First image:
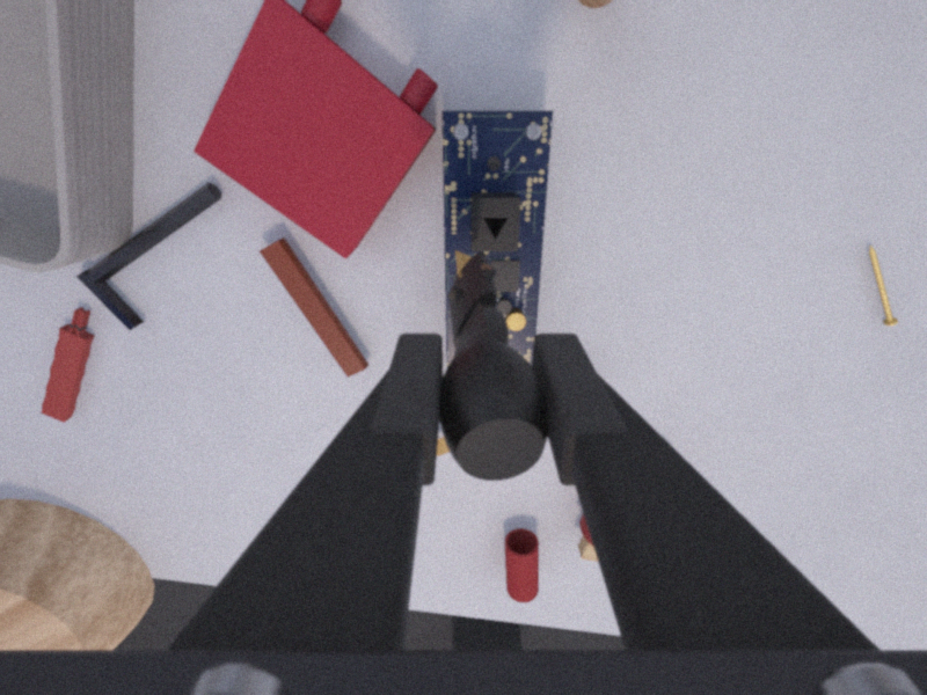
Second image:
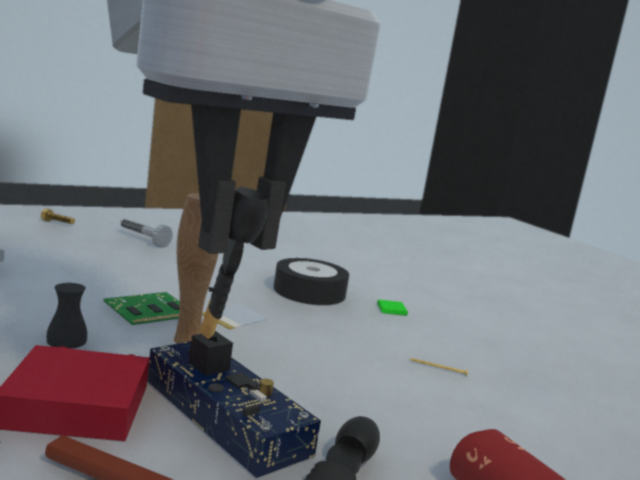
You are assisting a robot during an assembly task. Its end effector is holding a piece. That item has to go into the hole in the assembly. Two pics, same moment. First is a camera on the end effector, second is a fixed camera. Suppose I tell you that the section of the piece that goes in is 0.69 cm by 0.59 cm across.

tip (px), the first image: [463, 260]
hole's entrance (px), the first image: [495, 225]
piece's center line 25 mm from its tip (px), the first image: [471, 305]
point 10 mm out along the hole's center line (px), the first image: [497, 232]
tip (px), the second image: [207, 335]
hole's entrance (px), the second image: [212, 339]
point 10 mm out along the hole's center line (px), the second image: [214, 319]
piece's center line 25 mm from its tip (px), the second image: [222, 286]
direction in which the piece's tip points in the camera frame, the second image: [-0.32, 0.90, 0.30]
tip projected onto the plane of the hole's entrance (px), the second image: [205, 349]
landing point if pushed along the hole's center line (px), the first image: [463, 254]
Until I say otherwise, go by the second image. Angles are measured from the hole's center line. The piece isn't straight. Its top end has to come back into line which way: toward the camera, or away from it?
away
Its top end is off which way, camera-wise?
Toward the camera.
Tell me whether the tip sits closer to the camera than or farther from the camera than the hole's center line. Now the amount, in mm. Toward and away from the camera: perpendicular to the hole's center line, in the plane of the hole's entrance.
12 mm closer
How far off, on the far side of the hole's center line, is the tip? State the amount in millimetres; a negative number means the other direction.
-12
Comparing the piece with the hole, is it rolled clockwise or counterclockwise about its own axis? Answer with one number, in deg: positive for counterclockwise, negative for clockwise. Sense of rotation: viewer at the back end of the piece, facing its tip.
-25
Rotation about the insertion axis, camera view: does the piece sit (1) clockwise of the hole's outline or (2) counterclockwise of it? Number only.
1
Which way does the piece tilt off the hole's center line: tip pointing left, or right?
left
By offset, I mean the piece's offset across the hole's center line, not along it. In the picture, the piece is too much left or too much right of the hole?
Too much left
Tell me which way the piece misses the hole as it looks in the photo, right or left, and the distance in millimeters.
Left, 3 millimeters
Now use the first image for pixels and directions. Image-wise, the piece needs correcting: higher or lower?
Higher
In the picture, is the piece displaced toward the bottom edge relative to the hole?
Yes
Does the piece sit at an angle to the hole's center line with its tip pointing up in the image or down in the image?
up
